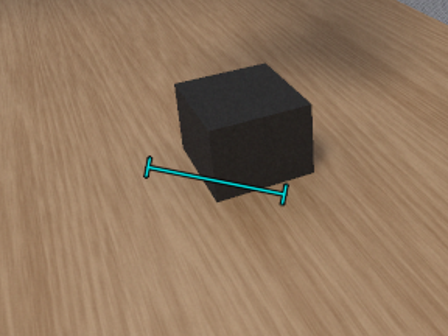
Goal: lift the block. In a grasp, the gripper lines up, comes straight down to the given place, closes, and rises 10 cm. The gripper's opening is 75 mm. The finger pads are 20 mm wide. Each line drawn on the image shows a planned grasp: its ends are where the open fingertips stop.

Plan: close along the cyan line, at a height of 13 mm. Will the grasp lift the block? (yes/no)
no
